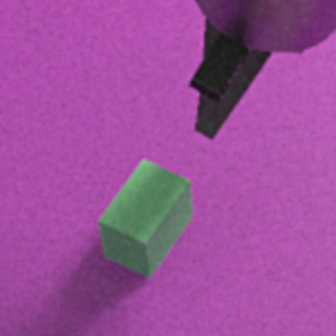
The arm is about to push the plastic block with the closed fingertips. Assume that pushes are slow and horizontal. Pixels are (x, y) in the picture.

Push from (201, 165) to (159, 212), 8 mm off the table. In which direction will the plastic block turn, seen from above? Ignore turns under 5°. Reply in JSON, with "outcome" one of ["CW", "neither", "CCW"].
{"outcome": "neither"}
